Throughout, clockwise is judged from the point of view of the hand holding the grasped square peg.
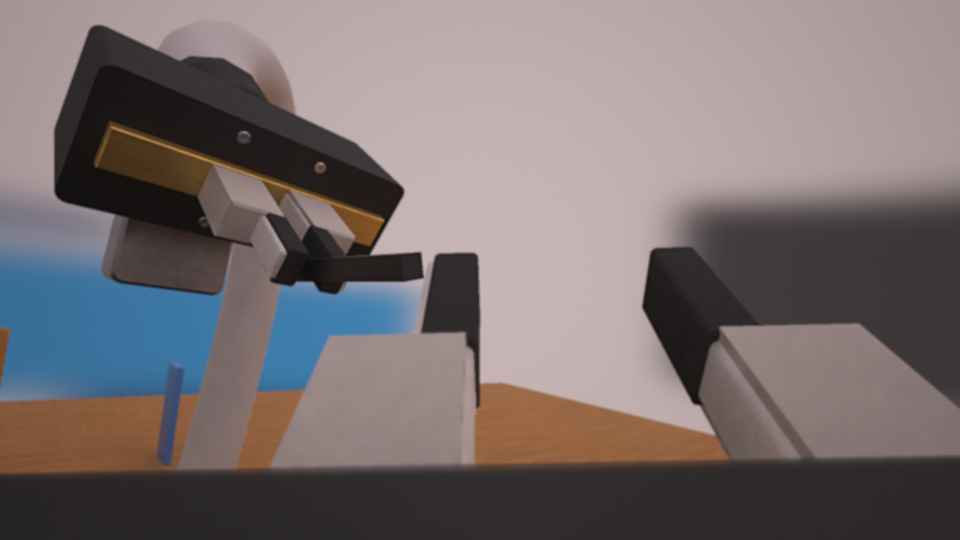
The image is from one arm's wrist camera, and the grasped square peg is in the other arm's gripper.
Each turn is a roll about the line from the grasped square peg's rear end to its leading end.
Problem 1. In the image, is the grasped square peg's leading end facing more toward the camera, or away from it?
Toward
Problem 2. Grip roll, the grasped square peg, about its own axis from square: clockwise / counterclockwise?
Clockwise
